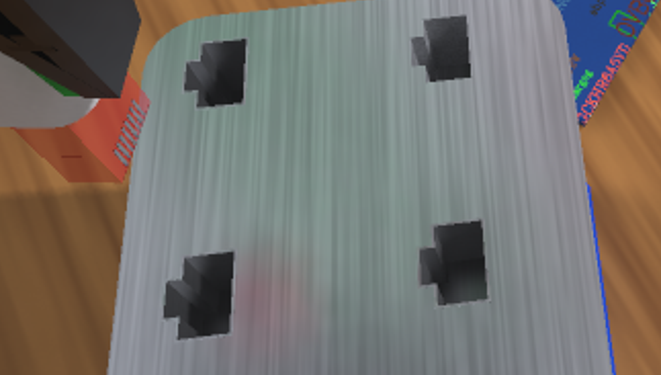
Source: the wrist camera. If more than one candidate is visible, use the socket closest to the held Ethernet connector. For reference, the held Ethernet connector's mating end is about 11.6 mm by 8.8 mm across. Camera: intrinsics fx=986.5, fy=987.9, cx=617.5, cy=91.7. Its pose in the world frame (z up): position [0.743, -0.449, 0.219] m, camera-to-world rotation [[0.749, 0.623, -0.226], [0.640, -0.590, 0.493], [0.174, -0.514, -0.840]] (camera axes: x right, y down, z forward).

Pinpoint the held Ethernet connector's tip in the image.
[111, 141]
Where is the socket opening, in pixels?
[206, 294]
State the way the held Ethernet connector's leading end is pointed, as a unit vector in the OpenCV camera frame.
[0.03, 0.54, 0.84]
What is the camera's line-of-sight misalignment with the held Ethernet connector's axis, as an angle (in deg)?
41°
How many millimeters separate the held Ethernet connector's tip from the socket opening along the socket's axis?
26.8 mm
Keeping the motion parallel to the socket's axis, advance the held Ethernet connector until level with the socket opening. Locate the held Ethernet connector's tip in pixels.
[190, 225]
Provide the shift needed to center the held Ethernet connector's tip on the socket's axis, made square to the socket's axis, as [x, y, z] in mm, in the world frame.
[10.2, -5.0, 0.5]
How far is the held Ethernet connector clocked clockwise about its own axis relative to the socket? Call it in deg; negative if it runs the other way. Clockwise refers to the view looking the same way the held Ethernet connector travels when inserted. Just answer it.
10
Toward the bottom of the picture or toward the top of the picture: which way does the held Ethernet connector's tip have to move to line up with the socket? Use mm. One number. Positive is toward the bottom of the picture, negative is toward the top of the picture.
10.5
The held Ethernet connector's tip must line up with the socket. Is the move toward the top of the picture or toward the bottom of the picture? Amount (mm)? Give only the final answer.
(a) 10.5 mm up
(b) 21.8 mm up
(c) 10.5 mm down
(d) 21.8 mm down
c
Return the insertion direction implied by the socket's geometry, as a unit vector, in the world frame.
[0.11, 0.12, -0.99]
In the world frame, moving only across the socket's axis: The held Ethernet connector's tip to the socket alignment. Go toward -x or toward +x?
+x
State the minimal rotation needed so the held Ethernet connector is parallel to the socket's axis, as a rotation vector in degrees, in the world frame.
[0, 4, 0]
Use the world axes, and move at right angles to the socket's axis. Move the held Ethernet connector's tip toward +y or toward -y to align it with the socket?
-y
